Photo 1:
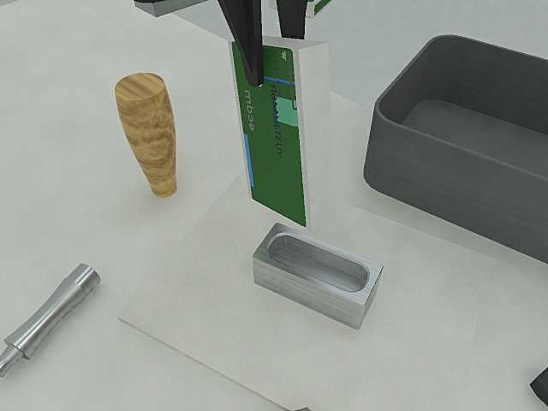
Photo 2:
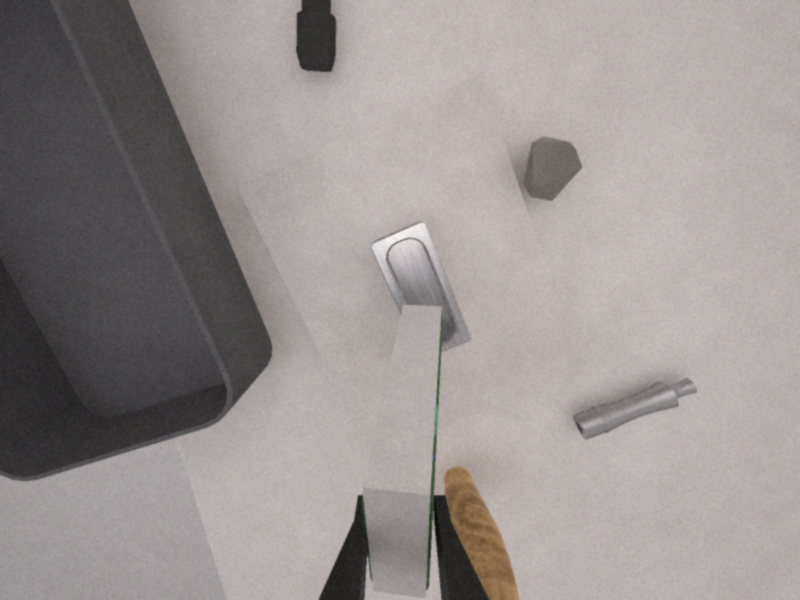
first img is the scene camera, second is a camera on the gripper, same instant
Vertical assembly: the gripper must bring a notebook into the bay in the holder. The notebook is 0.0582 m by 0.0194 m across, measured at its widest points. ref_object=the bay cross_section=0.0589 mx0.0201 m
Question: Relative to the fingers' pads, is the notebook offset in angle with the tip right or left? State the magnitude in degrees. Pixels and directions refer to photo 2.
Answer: 8 deg right
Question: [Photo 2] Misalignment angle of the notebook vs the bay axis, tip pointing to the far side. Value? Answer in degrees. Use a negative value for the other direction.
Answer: -16
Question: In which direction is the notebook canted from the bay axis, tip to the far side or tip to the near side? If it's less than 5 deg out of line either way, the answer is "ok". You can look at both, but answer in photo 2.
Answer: Near side
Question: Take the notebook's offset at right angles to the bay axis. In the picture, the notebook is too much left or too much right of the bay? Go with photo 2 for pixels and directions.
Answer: Too much left
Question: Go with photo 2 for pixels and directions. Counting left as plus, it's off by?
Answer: 8 mm
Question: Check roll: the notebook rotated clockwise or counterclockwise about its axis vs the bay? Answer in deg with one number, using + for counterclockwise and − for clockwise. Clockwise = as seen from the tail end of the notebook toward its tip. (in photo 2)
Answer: -23
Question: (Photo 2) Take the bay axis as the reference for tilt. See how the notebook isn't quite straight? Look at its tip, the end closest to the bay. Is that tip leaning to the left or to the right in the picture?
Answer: Right
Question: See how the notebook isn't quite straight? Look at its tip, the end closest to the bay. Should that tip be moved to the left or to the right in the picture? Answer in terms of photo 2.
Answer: Left
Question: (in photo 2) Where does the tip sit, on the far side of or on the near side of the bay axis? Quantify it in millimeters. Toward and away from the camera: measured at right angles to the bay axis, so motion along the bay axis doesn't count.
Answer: 26 mm to the far side
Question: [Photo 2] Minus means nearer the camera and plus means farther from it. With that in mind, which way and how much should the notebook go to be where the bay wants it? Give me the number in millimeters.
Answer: -26 mm
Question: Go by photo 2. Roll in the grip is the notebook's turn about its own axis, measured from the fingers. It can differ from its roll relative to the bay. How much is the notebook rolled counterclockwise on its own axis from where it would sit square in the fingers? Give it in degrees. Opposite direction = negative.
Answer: +1
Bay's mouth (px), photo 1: (316, 260)
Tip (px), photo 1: (289, 207)
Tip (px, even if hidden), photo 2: (421, 356)
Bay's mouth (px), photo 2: (422, 293)
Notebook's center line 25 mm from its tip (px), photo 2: (417, 391)
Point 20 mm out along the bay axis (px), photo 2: (425, 302)
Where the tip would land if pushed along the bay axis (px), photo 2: (418, 342)
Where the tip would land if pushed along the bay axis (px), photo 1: (289, 230)
